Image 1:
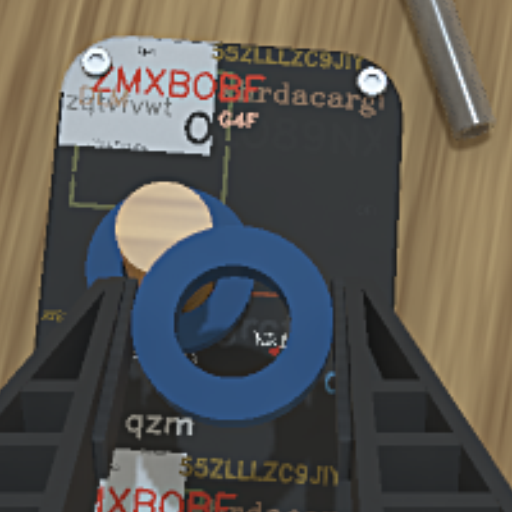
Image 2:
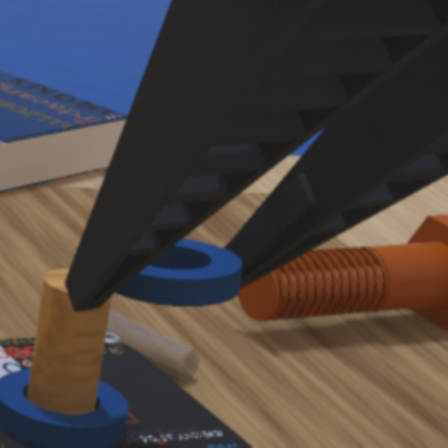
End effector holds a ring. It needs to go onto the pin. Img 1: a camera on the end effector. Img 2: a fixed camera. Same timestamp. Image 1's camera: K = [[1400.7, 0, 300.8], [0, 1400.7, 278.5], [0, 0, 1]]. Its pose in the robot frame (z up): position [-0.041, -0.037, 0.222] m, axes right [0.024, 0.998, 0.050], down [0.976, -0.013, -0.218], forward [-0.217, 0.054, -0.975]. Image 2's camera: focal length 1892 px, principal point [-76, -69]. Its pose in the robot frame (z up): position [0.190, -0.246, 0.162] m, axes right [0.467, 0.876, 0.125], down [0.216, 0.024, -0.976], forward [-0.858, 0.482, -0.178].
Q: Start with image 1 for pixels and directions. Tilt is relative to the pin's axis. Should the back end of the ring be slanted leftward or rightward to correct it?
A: It should be slanted rightward.
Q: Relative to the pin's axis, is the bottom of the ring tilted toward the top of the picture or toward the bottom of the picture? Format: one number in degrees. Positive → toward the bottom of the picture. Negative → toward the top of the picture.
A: 5
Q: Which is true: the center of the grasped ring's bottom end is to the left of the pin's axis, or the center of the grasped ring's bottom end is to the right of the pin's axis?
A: Right
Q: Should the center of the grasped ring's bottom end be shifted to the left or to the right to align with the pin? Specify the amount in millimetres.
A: Left, 9.8 mm
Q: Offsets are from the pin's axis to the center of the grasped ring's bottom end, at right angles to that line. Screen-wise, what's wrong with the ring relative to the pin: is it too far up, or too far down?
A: It's too far down on the screen.
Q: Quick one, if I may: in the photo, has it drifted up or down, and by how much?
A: Down, 15.2 mm
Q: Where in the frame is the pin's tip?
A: [163, 228]
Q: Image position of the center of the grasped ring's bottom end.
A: [234, 331]
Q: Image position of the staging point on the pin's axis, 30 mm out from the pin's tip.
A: [152, 162]
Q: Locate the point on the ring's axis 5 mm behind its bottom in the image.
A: [232, 321]
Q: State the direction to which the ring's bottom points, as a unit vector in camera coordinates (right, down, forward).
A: [0.00, 0.30, 0.96]
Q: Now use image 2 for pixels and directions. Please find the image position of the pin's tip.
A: [78, 282]
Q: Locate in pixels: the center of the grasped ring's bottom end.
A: [169, 284]
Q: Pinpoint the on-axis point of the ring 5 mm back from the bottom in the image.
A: [171, 258]
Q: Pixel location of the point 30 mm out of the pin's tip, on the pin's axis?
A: [100, 130]
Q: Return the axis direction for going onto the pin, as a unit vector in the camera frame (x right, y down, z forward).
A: [-0.13, 0.98, 0.18]
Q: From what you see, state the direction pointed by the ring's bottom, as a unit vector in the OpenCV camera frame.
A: [-0.04, 0.99, 0.13]
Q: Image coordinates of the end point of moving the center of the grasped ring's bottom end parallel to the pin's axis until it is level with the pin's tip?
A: [165, 310]
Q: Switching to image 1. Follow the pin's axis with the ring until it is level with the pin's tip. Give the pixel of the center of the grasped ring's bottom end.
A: [234, 338]
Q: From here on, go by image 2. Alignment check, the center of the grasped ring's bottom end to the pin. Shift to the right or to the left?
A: Left
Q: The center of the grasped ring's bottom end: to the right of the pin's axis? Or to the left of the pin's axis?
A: Right
